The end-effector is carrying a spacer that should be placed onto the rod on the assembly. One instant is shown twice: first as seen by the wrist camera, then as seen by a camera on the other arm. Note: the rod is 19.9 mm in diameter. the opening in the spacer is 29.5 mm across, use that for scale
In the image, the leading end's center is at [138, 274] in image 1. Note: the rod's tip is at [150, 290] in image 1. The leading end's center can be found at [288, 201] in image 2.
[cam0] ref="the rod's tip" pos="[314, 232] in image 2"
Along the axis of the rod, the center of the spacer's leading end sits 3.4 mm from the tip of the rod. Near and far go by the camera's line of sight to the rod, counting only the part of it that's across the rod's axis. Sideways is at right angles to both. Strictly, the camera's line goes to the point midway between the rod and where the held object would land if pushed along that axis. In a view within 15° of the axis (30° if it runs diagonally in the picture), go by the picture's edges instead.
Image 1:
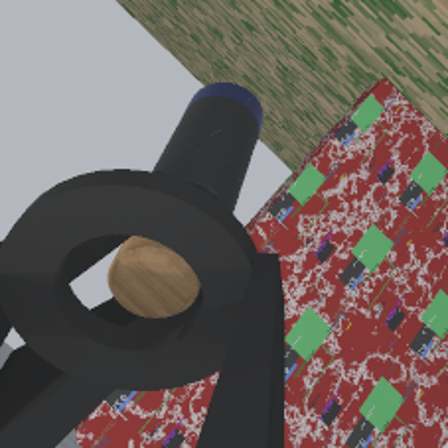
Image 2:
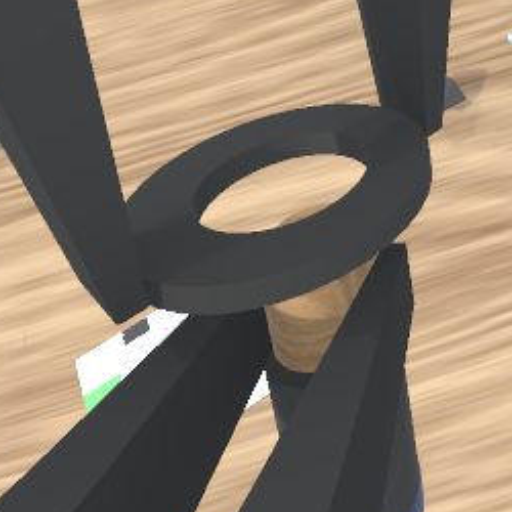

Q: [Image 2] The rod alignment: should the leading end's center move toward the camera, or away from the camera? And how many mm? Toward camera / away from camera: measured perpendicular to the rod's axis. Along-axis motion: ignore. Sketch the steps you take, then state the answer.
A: Image 2: leading end at [288, 201], rod at [314, 232]
Image 1: leading end at [138, 274], rod at [150, 290]
Let g be the gap along the axis, d the offset away from image 2's camera, and s the offset to the right in image 2
s ≈ -3.2 mm
In image 2 it looks 6.6 mm out along the axis: 0.81 g + 0.59 d + 0.01 s = 6.6
In image 1 it looks -1.9 mm out along the axis: 0.74 g - 0.67 d - 0.03 s = -1.9
Solving: g = 3.3 mm, d = 6.7 mm
Final answer: Toward, 6.7 mm

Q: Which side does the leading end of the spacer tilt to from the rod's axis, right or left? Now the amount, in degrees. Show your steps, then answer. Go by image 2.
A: Leading end at [288, 201]
10 mm back along its center line: [279, 153]
If it were straight, that would be at [280, 154]
The difference has a component of 0.7 px left
At about 6.28 px/mm, that's 0.7 / 6.28 = 0.1 mm
Its rear end leans asin(0.1 / 10) = 1° that way, so its leading end points right
Final answer: Right, 1°

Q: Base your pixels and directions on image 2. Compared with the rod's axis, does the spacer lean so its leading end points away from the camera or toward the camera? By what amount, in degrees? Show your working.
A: Leading end at [288, 201]
10 mm back along its center line: [279, 153]
If it were straight, that would be at [280, 154]
The difference has a component of 0.4 px away from the camera
At about 2.82 px/mm, that's 0.4 / 2.82 = 0.1 mm
Its rear end leans asin(0.1 / 10) = 1° that way, so its leading end points toward the camera
Final answer: Toward, 1°
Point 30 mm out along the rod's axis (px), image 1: [90, 427]
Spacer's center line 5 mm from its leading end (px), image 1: [129, 293]
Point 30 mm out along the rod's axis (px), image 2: [287, 81]
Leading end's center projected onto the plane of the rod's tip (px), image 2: [291, 216]
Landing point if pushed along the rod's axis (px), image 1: [144, 262]

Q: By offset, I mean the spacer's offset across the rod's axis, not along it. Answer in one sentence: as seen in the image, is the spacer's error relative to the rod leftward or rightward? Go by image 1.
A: Its error is leftward.

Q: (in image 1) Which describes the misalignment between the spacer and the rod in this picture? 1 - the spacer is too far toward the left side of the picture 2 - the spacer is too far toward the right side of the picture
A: 1
